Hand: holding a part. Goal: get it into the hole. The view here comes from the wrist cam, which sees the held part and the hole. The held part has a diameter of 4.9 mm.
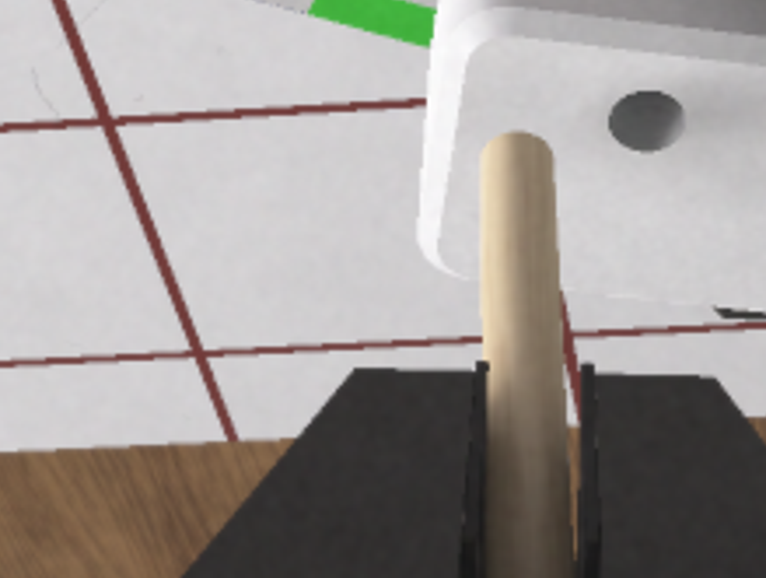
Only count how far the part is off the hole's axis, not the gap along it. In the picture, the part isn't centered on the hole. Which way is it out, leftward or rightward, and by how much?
Leftward, 8.8 mm
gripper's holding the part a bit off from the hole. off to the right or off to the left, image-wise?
to the left
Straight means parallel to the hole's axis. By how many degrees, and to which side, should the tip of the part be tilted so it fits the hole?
2° to the right
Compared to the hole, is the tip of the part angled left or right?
Left.
